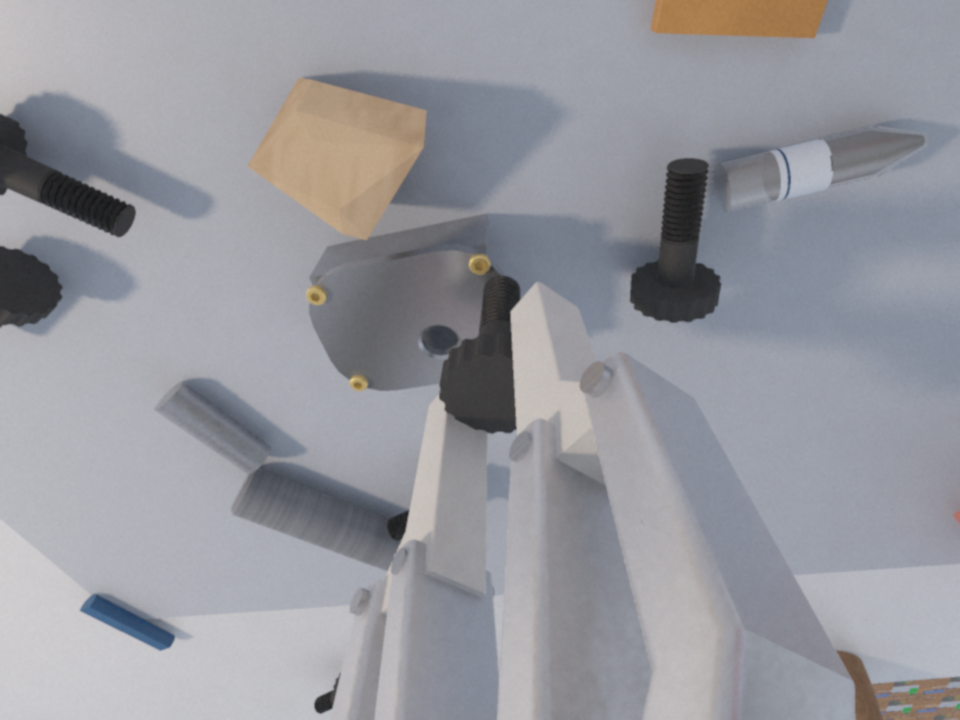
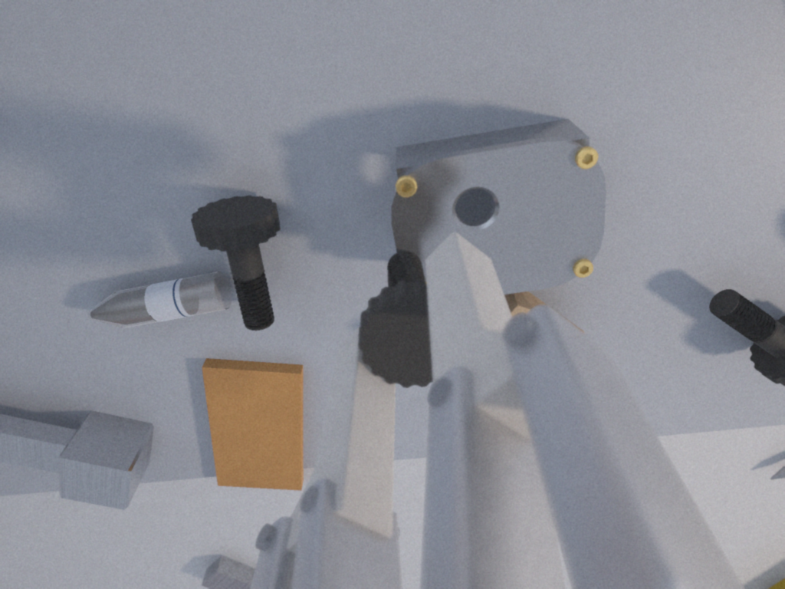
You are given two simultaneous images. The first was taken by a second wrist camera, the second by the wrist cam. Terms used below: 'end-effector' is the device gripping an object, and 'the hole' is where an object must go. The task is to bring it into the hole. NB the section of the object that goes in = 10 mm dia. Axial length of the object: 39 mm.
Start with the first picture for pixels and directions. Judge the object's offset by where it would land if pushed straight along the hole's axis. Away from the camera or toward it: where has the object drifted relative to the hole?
Toward it

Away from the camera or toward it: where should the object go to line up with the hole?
Away from it

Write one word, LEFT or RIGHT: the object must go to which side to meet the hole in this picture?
LEFT

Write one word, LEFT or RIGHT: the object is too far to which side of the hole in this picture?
RIGHT

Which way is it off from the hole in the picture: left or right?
Right

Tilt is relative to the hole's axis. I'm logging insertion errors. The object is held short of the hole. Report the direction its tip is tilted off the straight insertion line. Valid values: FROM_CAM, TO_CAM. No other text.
TO_CAM

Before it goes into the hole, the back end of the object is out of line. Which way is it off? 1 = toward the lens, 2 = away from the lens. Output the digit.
2

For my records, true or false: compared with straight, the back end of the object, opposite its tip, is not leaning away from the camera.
False
